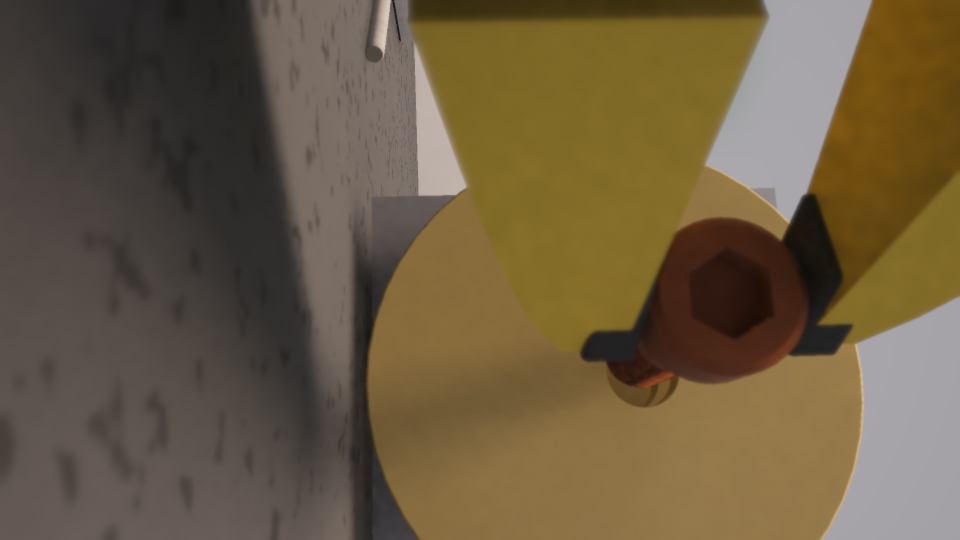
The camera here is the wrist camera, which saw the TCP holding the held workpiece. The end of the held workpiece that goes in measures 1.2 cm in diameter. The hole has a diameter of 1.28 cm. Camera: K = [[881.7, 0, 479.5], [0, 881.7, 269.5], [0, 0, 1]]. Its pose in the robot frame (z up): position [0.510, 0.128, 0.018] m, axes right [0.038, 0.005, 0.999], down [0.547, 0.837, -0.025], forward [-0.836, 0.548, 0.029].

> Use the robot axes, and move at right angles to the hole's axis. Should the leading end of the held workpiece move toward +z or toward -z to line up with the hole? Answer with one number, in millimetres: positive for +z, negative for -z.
1.2

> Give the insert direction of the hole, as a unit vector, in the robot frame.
[-0.69, 0.72, 0.00]

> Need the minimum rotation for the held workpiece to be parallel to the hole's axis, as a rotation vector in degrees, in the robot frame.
[0, 0, 0]

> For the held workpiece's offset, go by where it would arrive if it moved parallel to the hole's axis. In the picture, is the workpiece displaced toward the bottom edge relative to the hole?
No
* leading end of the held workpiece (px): (637, 354)
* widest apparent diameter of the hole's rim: 75 px
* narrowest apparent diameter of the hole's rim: 71 px
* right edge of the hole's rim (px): (679, 370)
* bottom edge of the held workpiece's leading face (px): (639, 387)
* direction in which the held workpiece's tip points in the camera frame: [-0.03, 0.22, 0.97]

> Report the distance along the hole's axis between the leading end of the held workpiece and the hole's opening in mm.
Can't tell exactly from nearly end-on: probably 0 to 12 mm. A look from the side would settle it.
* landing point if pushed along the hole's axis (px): (634, 355)
